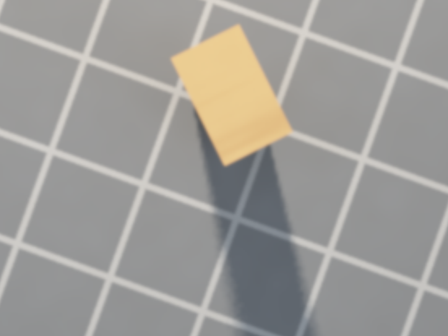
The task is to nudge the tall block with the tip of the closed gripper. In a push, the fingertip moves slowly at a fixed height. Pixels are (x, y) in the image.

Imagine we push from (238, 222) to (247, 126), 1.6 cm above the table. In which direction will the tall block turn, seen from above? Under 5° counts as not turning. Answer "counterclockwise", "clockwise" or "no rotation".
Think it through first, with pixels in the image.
In the image, it goes mostly up.
The center of mass is at (229, 101). Projected to the push's height, it's at (228, 105).
The push's line passes right of the center of mass.
Pushing up, right of the center of mass, turns it counterclockwise.
Answer: counterclockwise
